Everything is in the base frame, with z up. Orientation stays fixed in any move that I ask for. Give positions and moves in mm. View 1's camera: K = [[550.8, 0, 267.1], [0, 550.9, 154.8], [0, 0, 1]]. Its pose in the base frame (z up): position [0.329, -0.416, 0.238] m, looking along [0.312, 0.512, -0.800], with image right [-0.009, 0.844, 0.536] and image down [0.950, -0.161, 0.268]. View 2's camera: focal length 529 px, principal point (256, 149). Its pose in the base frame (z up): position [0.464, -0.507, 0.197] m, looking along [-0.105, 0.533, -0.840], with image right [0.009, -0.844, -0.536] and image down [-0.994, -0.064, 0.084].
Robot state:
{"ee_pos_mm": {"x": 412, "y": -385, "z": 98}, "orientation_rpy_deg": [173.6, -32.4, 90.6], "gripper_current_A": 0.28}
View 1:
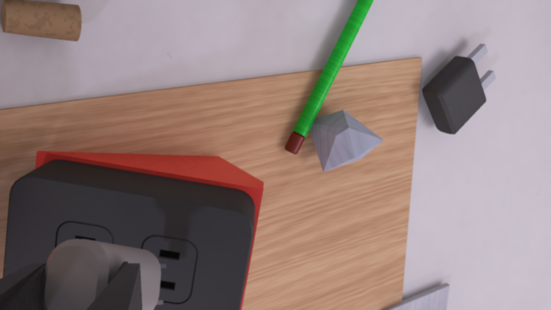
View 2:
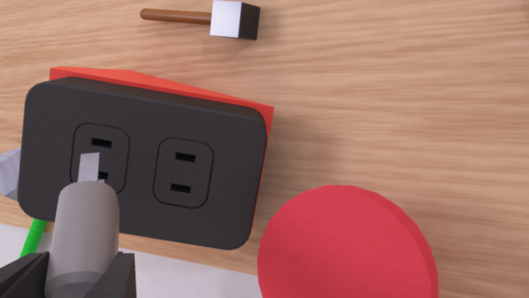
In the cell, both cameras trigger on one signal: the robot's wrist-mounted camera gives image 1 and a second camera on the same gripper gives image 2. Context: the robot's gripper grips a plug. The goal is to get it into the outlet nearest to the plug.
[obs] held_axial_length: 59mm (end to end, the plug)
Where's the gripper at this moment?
{"x": 412, "y": -385, "z": 98}
